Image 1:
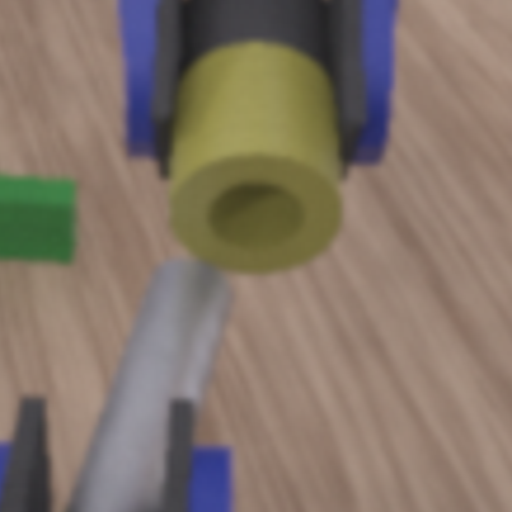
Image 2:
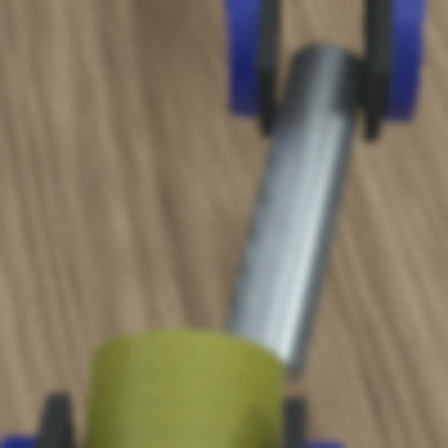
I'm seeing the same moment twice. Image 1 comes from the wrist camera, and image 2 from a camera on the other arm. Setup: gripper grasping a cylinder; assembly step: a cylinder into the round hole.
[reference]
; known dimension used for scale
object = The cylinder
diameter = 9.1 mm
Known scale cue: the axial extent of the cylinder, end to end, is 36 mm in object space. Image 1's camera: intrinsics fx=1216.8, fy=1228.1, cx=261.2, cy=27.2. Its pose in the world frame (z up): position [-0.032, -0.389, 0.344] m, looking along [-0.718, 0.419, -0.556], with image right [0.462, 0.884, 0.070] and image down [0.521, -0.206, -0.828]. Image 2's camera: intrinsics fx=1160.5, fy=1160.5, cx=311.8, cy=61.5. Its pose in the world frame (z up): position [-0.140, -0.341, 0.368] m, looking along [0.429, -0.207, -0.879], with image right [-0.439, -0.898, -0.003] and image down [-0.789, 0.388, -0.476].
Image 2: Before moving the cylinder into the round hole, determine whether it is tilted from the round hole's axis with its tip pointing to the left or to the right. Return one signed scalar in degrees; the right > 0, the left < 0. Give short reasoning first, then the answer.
Tip at (258, 371)
30 mm back along its center line: (320, 105)
If it were straight, that would be at (268, 110)
The difference has a component of 50.3 px to the right
At about 8.89 px/mm, that's 50.3 / 8.89 = 5.7 mm
Its rear end leans asin(5.7 / 30) = 11° that way, so its tip points to the left
Final answer: -11
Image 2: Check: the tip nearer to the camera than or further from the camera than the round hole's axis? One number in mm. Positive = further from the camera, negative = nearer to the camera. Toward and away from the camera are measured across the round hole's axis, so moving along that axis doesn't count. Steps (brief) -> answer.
Image 2: tip at (258, 371), round hole at (188, 362)
Image 1: tip at (192, 287), round hole at (255, 216)
Let g be the gap along the axis, d the offset away from image 2's camera, and s the offset to the right in image 2
s ≈ 6.7 mm
In image 2 it looks -0.5 mm out along the axis: 0.95 g - 0.31 d + 0.01 s = -0.5
In image 1 it looks 7.2 mm out along the axis: 0.73 g + 0.69 d + 0.01 s = 7.2
Solving: g = 2.1 mm, d = 8.2 mm
Final answer: 8.2
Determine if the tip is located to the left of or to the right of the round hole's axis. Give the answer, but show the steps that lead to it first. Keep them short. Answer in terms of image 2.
Tip at (258, 371), round hole at (188, 362)
Gap along the axis ≈ 2.1 mm
Pushed straight in, it lands at (257, 391)
Its miss has a component of 70.6 px to the right
Scale that way ≈ 10.49 px/mm
Offset = 70.6 / 10.49 = 6.7 mm
Final answer: right
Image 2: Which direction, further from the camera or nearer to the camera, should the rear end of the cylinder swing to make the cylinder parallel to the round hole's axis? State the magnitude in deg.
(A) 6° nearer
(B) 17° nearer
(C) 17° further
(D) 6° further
D
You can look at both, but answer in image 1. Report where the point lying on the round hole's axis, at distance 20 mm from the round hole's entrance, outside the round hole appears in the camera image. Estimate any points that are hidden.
(256, 384)
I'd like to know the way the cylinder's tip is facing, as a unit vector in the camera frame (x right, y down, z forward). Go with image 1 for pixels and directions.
[0.18, -0.52, 0.83]
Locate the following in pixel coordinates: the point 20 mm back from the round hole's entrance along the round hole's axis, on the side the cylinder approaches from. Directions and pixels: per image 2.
(202, 169)
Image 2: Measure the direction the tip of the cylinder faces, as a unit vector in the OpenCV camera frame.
[-0.21, 0.87, -0.45]
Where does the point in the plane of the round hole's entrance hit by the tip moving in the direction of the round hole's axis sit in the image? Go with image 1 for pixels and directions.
(193, 272)
